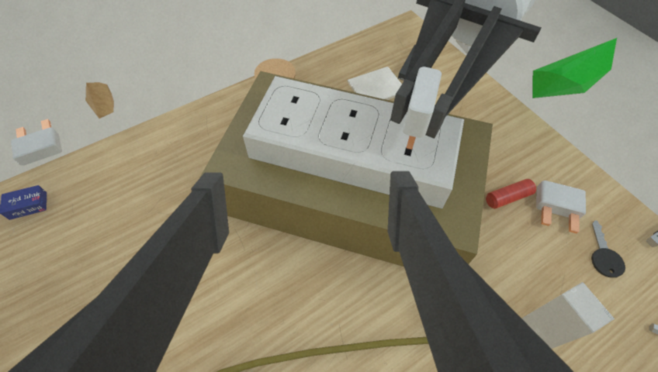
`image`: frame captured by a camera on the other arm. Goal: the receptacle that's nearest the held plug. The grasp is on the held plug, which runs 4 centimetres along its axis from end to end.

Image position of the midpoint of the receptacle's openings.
(411, 139)

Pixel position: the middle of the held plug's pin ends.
(413, 132)

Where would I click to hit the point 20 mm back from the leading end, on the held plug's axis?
(419, 111)

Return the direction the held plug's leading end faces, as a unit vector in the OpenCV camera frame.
[-0.01, 0.53, 0.85]

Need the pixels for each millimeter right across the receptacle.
1.5

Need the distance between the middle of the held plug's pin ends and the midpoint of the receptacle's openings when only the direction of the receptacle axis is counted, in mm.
14.5

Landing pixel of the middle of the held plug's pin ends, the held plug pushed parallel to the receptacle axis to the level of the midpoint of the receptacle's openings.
(409, 146)

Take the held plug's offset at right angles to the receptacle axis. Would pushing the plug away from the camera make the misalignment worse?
No

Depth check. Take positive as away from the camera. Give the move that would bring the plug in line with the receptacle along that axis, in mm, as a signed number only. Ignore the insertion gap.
+6.1

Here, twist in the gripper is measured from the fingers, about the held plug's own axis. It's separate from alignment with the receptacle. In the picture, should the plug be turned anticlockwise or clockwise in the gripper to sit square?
clockwise
